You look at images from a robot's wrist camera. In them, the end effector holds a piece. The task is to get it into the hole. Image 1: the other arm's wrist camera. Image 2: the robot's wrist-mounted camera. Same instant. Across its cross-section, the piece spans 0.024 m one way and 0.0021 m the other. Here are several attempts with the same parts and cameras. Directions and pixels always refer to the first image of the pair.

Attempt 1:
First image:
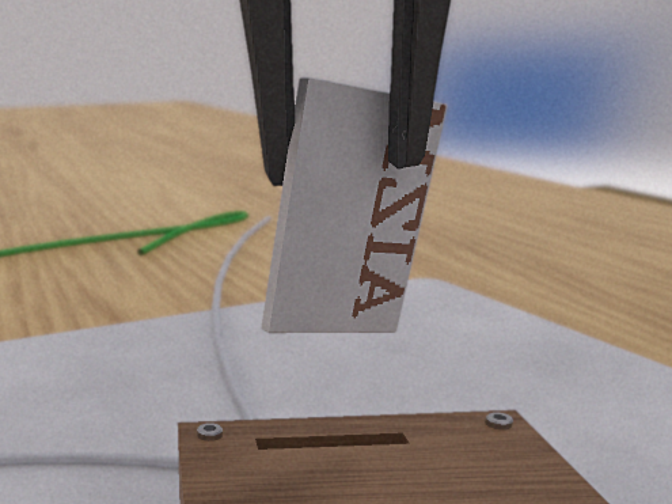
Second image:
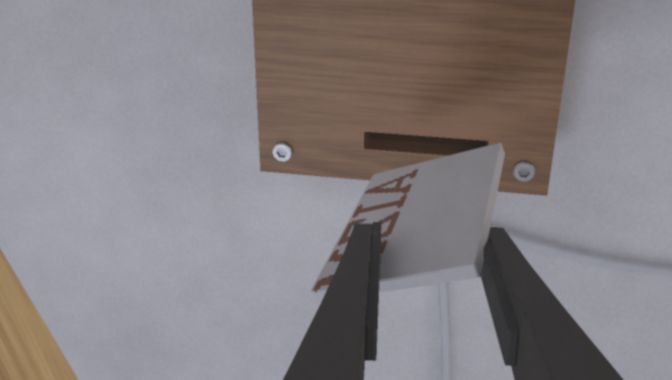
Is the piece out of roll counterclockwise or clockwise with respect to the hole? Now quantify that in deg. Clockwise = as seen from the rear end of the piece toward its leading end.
24 degrees counterclockwise
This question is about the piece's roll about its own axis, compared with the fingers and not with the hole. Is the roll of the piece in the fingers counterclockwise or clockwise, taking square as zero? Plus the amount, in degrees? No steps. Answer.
25 degrees counterclockwise
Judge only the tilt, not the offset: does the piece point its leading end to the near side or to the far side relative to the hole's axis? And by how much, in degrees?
8 degrees to the near side

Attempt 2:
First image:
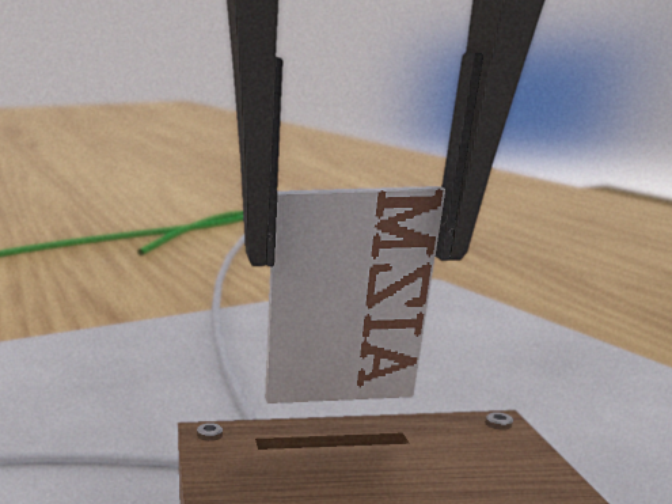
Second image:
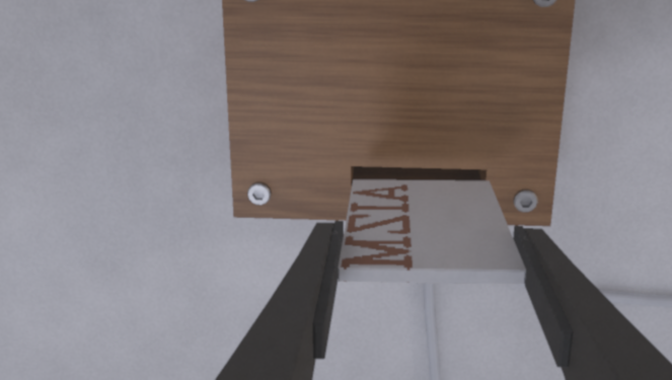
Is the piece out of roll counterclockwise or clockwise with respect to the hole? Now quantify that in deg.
1 degree counterclockwise
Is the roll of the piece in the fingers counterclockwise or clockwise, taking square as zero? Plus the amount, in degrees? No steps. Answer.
1 degree counterclockwise
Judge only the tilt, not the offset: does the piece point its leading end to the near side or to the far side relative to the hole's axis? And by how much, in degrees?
0 degrees

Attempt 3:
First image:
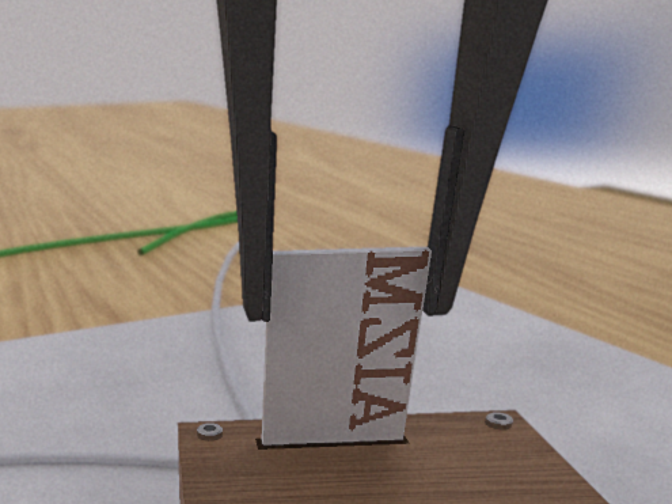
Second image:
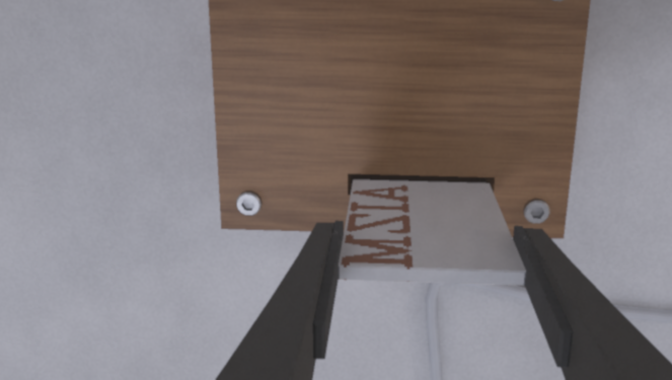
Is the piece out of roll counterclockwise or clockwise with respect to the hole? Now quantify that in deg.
0 degrees
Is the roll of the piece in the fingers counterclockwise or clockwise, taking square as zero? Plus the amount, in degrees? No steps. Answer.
0 degrees
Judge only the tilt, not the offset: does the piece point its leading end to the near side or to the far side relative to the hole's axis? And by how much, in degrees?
0 degrees

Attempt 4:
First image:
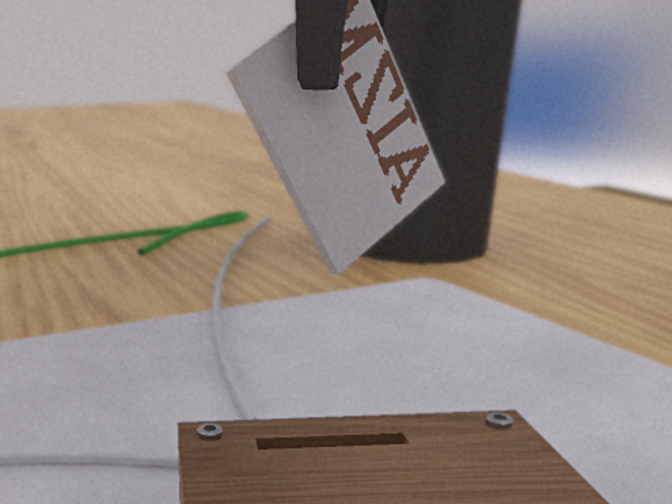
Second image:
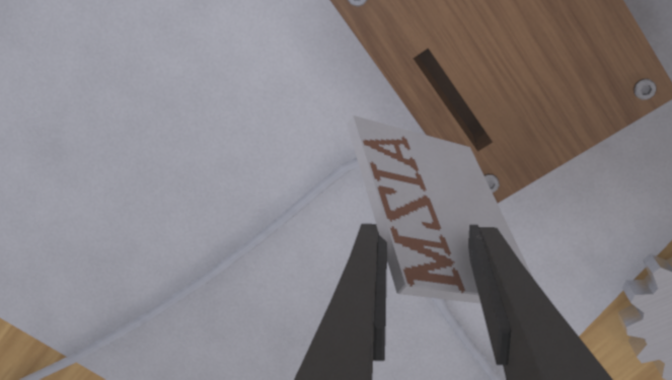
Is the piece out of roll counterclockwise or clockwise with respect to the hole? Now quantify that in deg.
27 degrees counterclockwise
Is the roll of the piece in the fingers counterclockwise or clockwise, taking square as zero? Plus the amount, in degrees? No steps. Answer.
30 degrees clockwise
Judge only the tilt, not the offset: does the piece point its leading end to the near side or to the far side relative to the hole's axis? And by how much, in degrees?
8 degrees to the far side

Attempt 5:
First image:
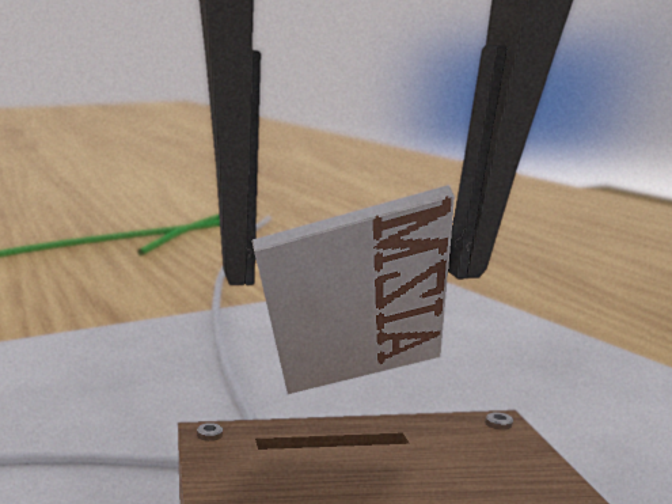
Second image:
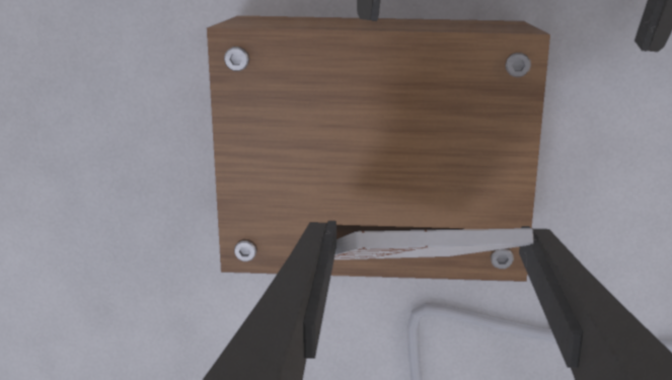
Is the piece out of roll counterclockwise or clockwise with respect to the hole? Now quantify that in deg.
0 degrees
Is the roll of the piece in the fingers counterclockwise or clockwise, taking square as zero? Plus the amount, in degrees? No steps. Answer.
4 degrees counterclockwise
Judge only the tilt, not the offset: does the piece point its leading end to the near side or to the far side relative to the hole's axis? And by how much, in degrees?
33 degrees to the far side

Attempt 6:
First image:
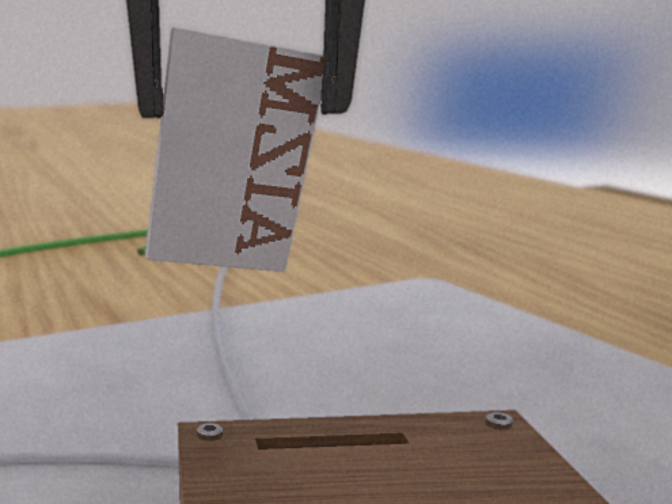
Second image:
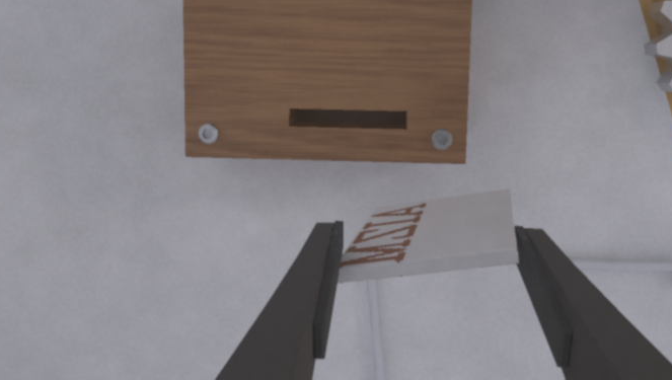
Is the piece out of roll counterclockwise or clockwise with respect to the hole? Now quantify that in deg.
12 degrees counterclockwise
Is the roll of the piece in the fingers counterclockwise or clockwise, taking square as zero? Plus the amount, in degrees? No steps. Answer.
12 degrees counterclockwise
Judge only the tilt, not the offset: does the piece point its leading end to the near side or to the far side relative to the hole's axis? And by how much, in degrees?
4 degrees to the near side
